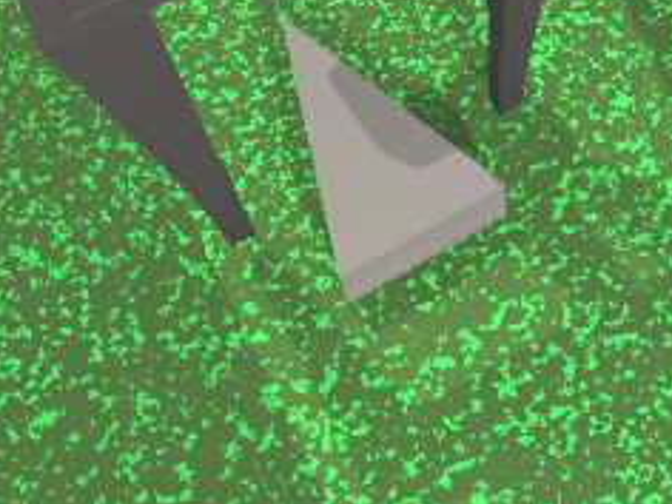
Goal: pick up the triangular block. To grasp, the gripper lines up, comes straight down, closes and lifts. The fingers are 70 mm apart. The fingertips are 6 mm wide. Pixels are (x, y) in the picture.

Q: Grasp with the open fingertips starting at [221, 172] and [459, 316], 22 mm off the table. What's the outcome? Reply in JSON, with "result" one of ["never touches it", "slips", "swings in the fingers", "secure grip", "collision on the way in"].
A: {"result": "never touches it"}
